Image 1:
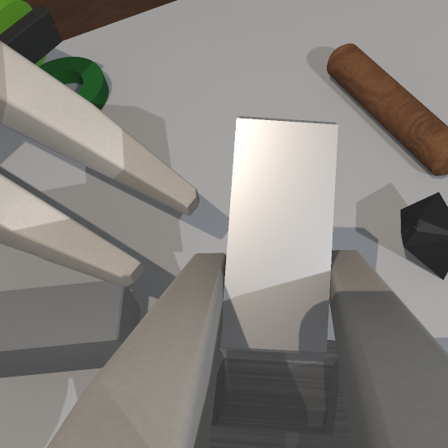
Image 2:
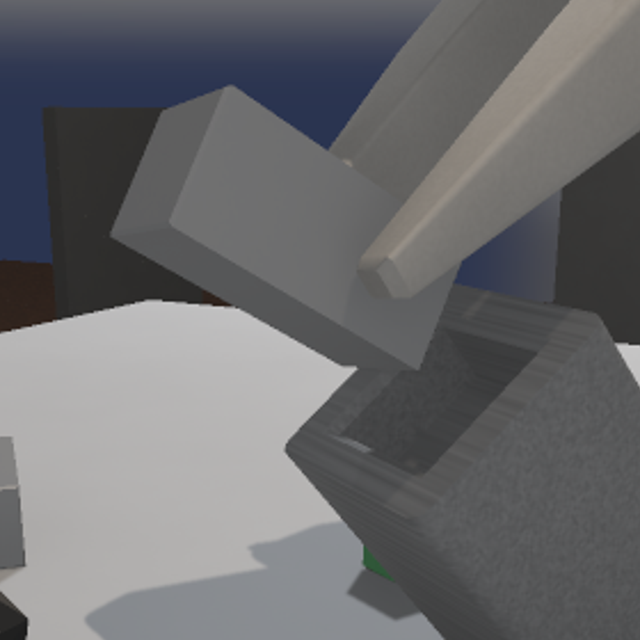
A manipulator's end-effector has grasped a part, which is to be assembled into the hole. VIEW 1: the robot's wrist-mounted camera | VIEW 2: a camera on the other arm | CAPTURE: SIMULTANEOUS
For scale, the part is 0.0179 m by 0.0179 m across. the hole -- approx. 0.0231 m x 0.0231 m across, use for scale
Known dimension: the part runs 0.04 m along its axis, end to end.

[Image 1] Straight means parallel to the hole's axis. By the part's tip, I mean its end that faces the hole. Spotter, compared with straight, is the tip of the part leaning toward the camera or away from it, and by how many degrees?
Toward the camera, 20°
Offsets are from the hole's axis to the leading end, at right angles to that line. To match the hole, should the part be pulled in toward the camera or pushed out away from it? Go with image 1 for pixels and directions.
Pushed out
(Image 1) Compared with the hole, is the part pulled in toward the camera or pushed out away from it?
Pulled in
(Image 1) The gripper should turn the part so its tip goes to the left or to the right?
So the tip goes to the right.
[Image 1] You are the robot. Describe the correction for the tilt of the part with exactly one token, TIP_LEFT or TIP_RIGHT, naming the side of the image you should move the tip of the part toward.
TIP_RIGHT
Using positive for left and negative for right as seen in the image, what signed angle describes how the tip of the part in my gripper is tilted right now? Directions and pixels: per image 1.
4°
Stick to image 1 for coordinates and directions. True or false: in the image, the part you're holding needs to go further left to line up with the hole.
True
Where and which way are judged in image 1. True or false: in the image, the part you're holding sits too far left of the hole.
False
